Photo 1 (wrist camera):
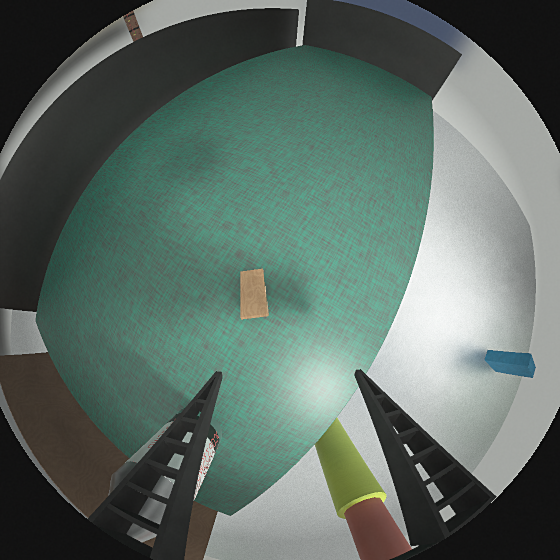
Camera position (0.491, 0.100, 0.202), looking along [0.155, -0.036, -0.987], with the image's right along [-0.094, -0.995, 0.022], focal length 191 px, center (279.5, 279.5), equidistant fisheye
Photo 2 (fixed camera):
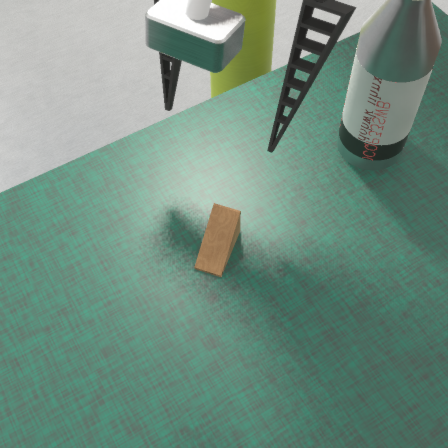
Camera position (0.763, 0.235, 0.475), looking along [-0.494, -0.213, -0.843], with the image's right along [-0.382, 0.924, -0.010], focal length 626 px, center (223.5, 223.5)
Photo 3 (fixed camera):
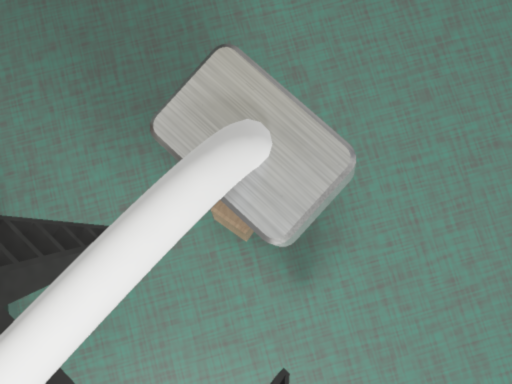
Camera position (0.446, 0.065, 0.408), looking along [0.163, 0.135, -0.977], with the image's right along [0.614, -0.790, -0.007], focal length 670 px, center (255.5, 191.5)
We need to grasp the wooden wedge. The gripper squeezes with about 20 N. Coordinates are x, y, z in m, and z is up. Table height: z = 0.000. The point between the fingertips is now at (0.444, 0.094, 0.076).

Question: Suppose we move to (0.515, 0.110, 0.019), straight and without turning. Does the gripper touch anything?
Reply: No

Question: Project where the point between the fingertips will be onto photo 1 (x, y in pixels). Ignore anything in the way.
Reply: (262, 286)
